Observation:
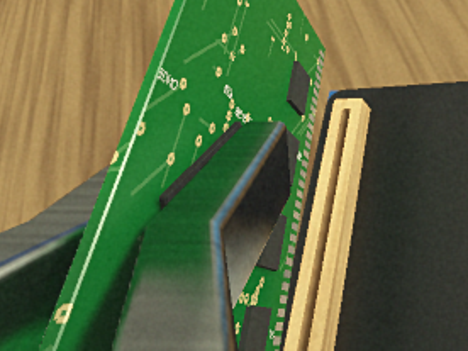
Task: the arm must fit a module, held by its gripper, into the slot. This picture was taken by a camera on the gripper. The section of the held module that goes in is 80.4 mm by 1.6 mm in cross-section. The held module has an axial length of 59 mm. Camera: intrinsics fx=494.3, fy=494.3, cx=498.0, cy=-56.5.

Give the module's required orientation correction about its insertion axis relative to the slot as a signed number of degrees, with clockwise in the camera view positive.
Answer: 3.4°

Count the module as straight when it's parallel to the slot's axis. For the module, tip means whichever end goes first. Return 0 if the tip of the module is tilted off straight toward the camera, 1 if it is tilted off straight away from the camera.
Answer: 1

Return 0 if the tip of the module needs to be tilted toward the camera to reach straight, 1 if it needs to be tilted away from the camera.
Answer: 0

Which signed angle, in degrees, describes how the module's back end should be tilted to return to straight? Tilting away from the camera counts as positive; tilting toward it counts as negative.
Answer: +7.0°

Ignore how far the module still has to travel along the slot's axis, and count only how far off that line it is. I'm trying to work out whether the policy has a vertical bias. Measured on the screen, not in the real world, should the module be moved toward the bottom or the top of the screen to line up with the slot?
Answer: Bottom

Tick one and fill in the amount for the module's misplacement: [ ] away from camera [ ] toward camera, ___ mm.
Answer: Away from camera, 3.1 mm

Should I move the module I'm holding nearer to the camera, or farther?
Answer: I should move it nearer.

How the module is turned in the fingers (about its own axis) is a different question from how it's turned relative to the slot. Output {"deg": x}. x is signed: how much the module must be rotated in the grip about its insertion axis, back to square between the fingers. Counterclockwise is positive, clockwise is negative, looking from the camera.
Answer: {"deg": -5.0}

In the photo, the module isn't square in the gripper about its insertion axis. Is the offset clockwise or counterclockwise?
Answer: Counterclockwise
